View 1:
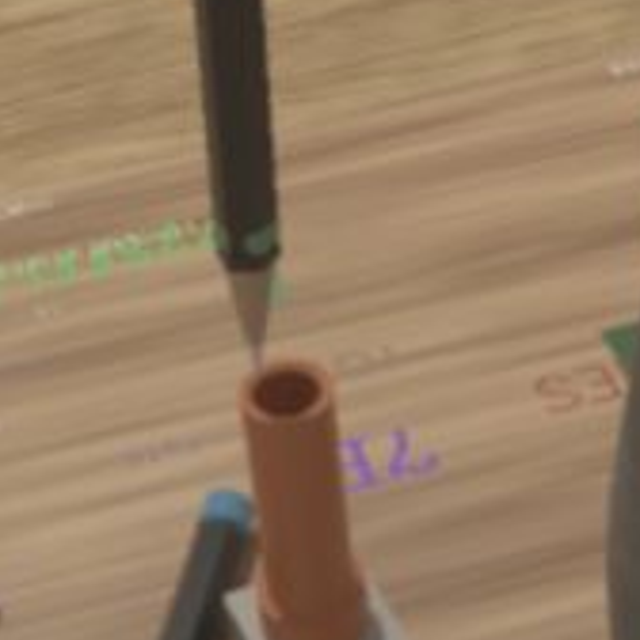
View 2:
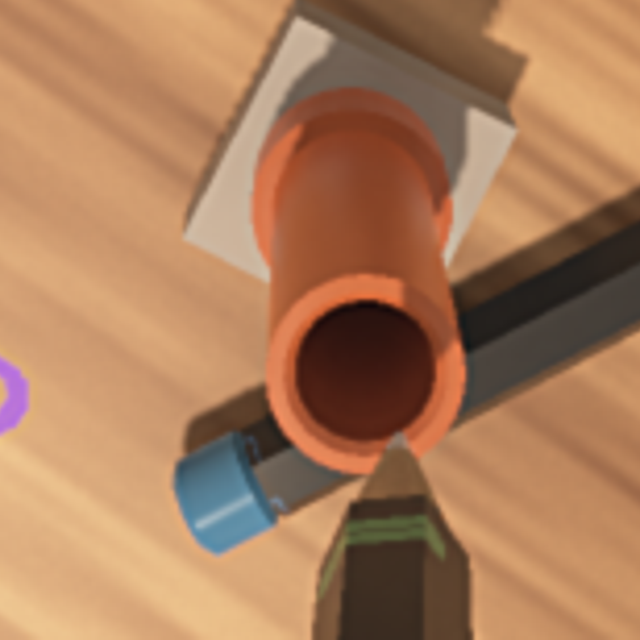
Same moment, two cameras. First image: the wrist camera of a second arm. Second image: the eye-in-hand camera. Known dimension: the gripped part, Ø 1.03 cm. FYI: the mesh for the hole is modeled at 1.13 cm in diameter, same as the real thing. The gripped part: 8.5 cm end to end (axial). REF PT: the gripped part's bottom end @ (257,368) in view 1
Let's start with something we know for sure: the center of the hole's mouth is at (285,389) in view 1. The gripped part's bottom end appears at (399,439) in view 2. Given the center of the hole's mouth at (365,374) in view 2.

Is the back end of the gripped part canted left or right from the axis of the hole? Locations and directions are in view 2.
left
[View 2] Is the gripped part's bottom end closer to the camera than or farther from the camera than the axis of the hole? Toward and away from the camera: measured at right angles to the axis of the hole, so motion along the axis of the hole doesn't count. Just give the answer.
farther
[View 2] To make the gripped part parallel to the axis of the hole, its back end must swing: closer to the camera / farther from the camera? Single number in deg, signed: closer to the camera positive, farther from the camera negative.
-1
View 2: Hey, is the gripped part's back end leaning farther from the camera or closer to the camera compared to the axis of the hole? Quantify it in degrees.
closer, 1 degree
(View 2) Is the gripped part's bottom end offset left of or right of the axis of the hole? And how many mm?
right, 2.1 mm
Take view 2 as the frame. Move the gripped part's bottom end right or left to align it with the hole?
left
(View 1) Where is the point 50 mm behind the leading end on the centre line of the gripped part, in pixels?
(236,103)
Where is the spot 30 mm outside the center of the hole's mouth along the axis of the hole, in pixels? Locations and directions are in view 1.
(267,243)
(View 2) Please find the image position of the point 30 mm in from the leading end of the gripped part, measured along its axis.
(392,614)
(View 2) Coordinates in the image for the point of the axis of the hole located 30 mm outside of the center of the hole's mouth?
(378,534)
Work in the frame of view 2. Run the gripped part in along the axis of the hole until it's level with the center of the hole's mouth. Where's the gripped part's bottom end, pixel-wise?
(396,416)
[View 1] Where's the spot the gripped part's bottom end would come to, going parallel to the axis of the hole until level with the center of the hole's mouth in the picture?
(260,390)
